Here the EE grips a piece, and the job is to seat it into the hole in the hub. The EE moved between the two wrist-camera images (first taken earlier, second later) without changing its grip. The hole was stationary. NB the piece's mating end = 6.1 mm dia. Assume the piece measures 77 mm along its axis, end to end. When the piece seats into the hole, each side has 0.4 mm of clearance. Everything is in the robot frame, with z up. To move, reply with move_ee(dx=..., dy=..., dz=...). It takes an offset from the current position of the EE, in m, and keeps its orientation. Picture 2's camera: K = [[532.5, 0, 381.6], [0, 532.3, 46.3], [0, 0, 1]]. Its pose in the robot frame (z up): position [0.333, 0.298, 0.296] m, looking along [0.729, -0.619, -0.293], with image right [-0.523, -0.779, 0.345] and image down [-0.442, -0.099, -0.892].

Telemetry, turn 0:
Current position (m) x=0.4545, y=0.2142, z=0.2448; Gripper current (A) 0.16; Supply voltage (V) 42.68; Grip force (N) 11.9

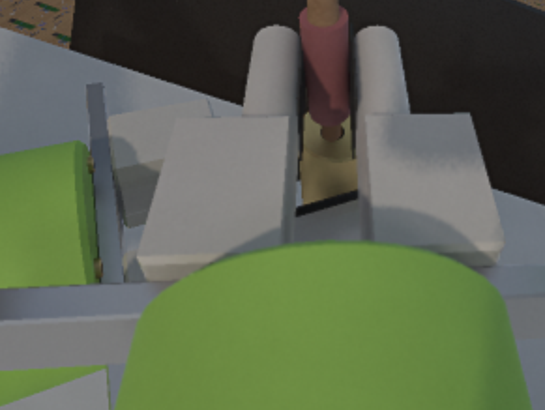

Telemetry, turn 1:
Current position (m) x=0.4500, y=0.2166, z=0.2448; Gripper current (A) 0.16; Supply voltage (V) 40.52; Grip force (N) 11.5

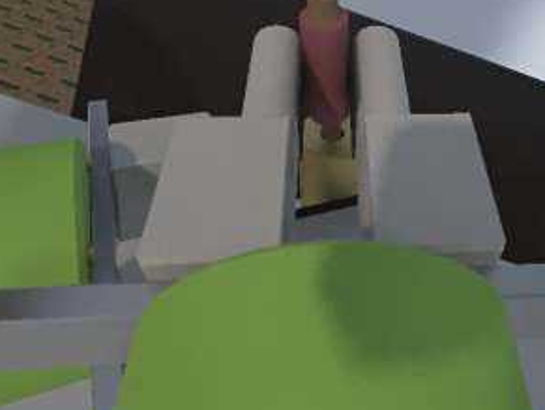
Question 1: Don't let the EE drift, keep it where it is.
move_ee(dx=0.0000, dy=0.0000, dz=0.0000)
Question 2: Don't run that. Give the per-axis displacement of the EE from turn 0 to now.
x=-0.0045, y=0.0024, z=0.0000
